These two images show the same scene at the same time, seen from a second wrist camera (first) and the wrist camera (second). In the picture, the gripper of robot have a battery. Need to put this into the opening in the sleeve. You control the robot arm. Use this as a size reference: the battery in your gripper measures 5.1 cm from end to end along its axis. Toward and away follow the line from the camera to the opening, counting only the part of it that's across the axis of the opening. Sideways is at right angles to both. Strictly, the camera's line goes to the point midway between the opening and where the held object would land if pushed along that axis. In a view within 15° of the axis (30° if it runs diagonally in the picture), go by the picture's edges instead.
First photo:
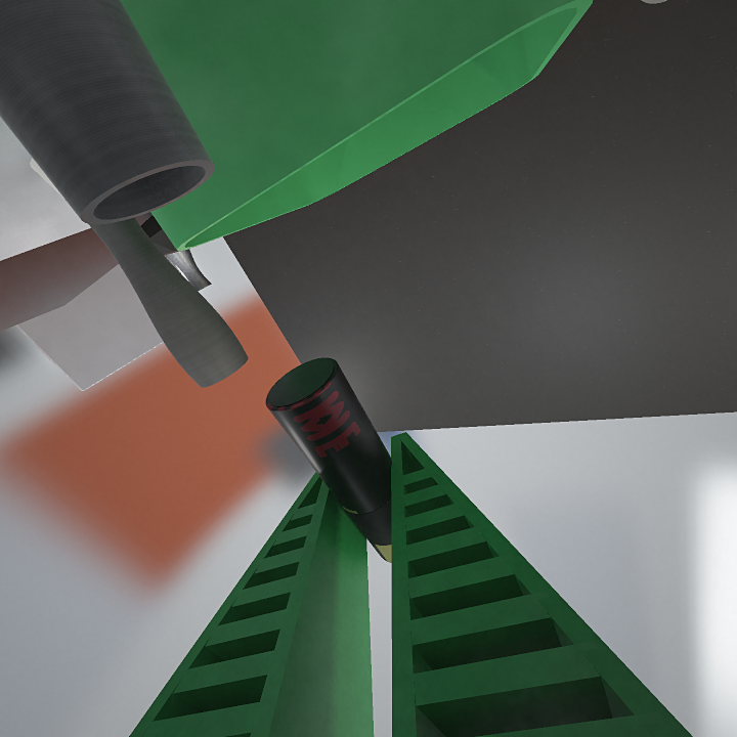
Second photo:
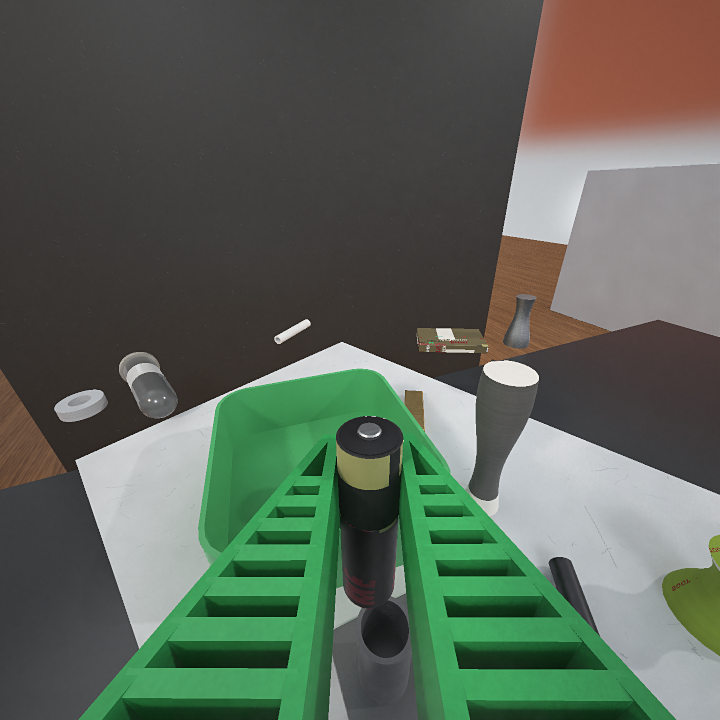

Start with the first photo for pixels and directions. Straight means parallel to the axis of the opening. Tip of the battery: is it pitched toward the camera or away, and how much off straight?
Toward, 4°
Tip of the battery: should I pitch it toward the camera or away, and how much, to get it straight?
Away, 4°
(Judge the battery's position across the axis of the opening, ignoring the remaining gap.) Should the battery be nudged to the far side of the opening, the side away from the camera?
Yes
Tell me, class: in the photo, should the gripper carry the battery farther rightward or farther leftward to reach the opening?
It should carry it farther leftward.
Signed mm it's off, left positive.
-3.2 mm
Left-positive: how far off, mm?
-3.2 mm
